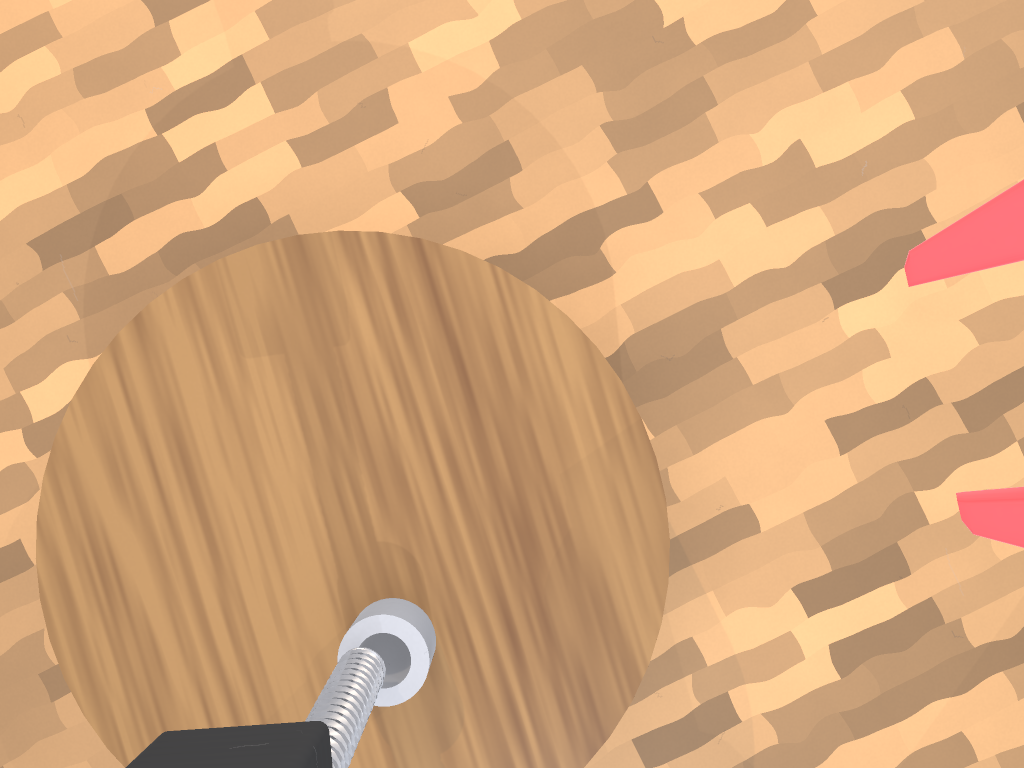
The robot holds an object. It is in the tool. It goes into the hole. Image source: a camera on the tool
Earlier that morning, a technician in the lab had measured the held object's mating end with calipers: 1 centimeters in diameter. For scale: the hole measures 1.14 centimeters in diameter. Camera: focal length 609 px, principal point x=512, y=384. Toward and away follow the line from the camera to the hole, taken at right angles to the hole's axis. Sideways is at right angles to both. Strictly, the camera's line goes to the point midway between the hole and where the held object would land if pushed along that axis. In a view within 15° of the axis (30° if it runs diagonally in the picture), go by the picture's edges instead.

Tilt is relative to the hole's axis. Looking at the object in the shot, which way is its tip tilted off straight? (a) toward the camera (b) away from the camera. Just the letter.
a
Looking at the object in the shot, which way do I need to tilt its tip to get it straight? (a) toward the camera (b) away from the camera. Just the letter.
b
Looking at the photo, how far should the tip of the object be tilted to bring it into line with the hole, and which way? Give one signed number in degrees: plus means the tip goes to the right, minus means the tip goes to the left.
2°
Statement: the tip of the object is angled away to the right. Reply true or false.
false
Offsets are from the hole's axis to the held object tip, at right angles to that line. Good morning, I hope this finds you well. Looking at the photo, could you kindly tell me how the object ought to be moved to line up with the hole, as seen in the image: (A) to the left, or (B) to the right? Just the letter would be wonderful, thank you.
B
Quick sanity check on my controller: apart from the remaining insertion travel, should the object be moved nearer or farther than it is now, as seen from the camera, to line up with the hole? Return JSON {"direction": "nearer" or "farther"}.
{"direction": "nearer"}
